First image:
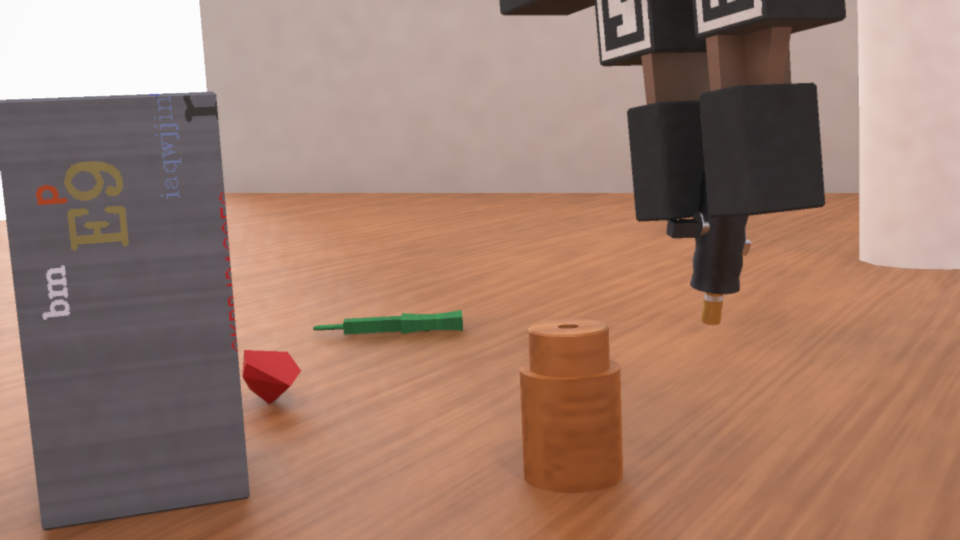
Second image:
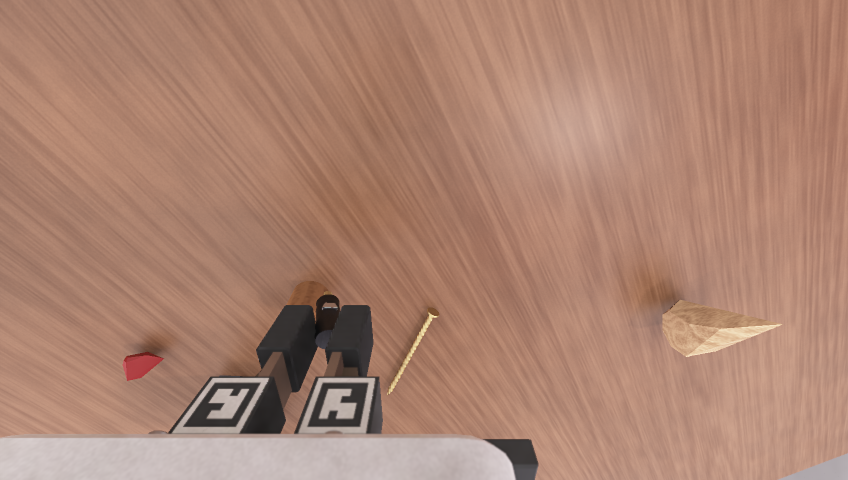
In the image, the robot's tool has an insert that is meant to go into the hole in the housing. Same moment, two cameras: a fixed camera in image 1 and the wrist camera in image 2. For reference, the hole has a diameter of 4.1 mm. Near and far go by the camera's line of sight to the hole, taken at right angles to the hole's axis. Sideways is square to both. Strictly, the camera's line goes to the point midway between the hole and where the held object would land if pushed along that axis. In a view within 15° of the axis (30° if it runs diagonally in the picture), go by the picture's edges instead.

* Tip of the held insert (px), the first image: [710, 322]
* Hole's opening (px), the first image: [568, 326]
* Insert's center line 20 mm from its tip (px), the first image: [722, 219]
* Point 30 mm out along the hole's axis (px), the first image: [562, 170]
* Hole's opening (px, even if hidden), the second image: [296, 334]
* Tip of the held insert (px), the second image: [327, 294]
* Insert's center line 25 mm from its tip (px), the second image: [328, 333]
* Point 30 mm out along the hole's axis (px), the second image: [274, 391]
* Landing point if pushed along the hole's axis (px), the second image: [328, 293]
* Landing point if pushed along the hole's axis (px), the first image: [710, 324]

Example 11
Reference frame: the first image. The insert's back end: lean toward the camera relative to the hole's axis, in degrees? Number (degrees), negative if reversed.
8.1

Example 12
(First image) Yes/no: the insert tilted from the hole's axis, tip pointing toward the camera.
No

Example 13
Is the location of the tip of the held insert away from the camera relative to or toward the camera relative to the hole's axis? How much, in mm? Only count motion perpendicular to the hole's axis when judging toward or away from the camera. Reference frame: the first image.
Toward, 0.3 mm

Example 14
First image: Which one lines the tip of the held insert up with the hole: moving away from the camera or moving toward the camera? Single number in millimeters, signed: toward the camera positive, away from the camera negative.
-0.3

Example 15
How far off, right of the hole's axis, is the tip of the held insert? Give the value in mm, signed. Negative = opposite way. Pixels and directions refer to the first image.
26.8

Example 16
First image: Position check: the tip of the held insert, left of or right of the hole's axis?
Right

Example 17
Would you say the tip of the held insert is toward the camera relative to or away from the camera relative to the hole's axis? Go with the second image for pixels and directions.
Toward

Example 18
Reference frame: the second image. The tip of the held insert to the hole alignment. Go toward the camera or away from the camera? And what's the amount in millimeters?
Away, 26.0 mm
